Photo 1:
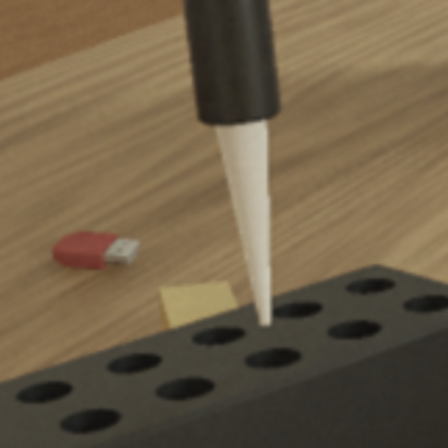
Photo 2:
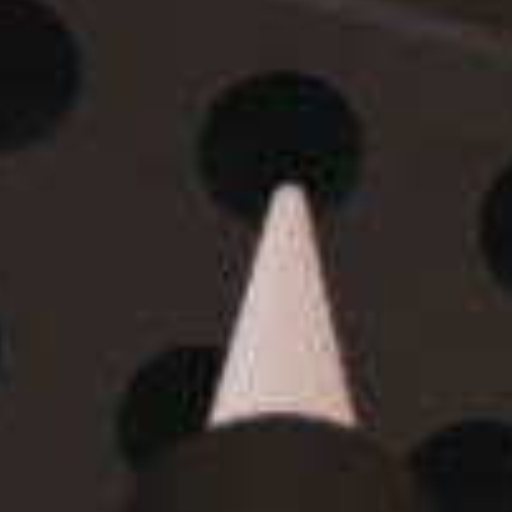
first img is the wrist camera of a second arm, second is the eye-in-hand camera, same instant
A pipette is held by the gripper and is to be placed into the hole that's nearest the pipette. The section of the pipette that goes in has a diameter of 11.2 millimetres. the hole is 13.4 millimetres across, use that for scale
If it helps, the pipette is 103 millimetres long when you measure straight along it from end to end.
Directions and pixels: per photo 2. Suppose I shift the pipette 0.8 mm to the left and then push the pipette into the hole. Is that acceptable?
Yes. It's already straight, so go ahead.
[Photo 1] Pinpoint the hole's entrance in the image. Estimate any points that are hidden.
(273, 358)
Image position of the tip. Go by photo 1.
(265, 323)
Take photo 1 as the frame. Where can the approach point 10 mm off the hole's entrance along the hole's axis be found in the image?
(268, 317)
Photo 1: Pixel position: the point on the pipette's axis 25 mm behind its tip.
(252, 216)
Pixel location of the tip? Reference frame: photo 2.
(289, 201)
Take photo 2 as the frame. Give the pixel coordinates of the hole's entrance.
(280, 150)
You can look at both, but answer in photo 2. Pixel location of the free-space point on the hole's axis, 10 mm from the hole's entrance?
(278, 203)
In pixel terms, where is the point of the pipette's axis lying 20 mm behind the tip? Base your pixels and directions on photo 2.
(285, 327)
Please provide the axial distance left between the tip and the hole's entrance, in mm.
8.8
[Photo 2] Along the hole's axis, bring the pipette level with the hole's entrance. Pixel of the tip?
(290, 155)
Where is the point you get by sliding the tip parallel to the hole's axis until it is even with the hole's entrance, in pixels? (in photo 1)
(269, 359)
